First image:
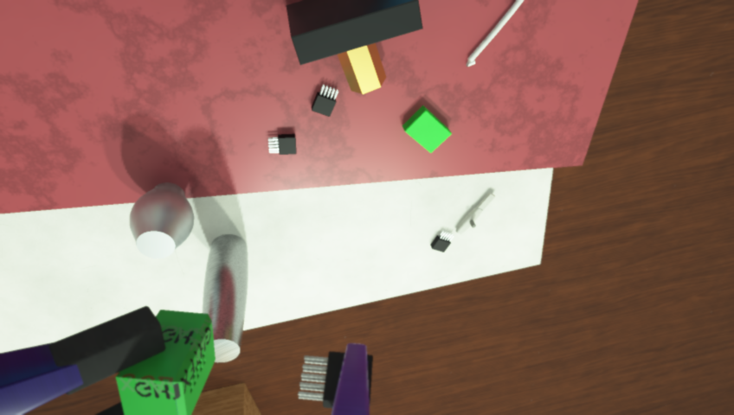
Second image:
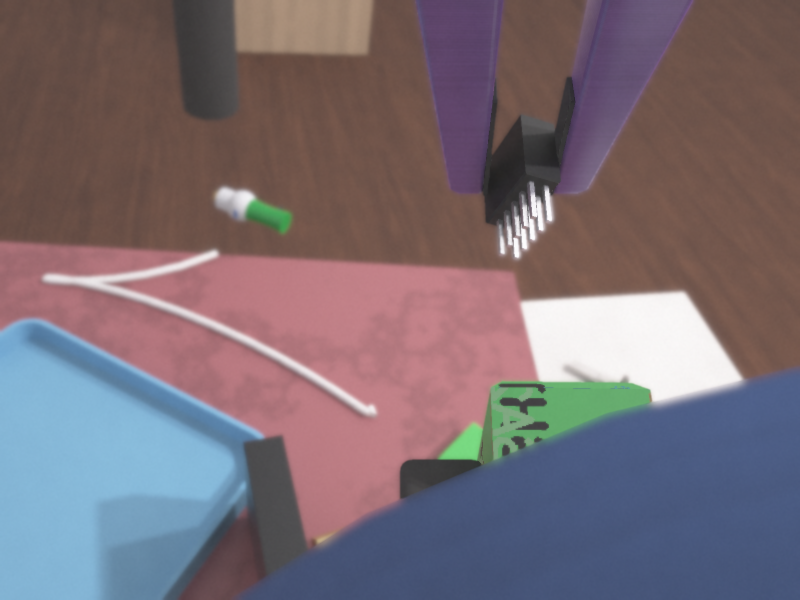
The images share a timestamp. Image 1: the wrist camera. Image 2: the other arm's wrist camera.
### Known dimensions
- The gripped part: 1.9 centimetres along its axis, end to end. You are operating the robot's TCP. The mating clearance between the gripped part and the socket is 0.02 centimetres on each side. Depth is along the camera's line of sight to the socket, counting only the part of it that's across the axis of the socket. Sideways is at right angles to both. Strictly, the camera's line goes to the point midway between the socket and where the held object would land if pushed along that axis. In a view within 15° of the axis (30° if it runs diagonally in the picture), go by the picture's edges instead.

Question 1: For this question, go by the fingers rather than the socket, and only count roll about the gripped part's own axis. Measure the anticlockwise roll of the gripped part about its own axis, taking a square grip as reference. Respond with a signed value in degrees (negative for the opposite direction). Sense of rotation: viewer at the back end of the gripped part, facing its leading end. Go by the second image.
22
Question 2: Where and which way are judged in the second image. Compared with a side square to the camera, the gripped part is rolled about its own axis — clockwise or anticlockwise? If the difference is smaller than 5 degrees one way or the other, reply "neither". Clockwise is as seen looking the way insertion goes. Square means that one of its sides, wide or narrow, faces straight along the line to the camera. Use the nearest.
Anticlockwise
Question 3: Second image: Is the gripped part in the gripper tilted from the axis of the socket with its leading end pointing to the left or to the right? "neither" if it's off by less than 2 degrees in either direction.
neither
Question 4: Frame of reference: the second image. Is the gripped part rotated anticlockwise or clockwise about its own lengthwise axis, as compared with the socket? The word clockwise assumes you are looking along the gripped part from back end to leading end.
Anticlockwise
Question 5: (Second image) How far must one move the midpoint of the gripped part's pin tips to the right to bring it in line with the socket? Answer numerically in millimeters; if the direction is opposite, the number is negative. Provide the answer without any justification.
1.0
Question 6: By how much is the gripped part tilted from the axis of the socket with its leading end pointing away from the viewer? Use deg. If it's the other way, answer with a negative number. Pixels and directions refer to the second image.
0
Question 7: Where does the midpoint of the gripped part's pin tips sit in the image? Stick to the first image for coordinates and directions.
(301, 376)
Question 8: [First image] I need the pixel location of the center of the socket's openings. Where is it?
(197, 372)
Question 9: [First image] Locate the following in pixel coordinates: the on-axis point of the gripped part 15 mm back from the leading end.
(355, 381)
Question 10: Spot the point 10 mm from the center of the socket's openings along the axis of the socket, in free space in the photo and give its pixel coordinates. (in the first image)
(233, 375)
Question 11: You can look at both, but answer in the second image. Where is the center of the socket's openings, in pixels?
(546, 412)
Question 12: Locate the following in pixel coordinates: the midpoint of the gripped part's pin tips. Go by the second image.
(524, 238)
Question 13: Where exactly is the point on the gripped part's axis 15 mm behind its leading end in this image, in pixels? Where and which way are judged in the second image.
(518, 165)
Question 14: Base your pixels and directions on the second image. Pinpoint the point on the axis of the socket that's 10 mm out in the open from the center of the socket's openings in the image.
(540, 345)
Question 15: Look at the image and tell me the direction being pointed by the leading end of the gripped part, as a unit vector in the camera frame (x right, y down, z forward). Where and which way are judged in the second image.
[-0.03, 0.85, -0.52]
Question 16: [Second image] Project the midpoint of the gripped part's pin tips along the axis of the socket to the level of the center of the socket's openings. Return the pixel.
(538, 415)
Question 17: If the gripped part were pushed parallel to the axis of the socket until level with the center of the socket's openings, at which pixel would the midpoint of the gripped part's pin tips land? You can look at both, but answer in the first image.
(198, 367)
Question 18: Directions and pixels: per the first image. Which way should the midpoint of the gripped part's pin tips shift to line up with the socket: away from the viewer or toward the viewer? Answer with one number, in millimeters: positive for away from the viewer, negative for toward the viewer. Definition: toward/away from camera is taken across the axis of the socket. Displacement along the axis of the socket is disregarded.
0.0
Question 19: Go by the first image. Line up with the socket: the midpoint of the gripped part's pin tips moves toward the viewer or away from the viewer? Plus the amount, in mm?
0.0 mm
